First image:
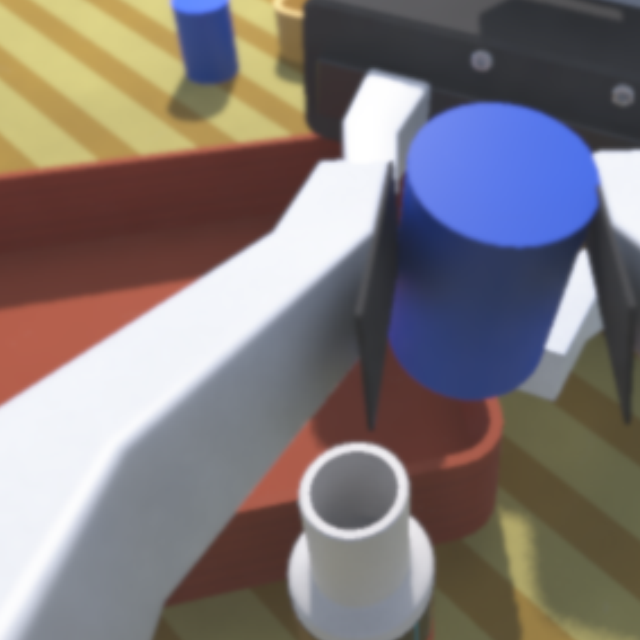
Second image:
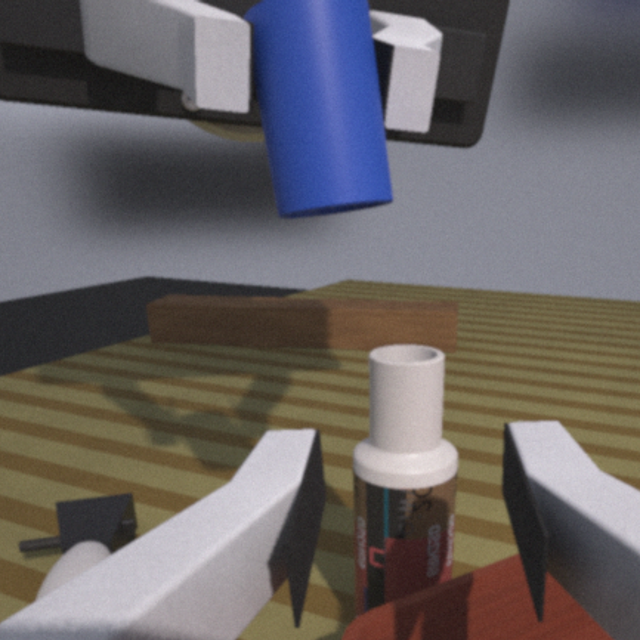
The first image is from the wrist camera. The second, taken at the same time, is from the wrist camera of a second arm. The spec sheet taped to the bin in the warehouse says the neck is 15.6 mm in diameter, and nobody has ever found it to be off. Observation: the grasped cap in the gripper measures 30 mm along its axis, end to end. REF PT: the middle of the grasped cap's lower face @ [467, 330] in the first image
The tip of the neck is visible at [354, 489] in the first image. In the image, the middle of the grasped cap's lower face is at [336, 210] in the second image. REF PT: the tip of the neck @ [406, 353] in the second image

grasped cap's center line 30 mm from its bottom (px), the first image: [504, 171]
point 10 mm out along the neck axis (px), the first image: [350, 448]
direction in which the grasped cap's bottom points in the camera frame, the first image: [-0.13, 0.68, 0.73]
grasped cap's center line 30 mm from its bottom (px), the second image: [306, 16]
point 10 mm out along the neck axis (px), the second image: [407, 305]
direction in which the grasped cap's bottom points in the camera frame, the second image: [0.14, 0.95, 0.28]
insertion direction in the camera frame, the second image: [-0.01, 0.92, 0.38]
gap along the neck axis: 28.3 mm
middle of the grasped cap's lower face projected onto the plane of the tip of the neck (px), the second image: [340, 366]
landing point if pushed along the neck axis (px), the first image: [462, 457]
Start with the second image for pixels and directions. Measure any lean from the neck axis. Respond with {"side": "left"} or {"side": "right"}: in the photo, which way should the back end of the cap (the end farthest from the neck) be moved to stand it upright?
{"side": "right"}
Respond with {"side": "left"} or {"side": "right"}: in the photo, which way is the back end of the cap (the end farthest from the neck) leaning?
{"side": "left"}
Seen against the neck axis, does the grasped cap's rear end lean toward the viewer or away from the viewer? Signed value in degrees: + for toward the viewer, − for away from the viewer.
-6
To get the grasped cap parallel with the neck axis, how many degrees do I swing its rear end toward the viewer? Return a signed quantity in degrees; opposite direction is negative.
6
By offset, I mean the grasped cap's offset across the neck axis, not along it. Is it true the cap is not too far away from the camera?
Yes
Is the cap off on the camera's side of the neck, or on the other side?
the camera's side
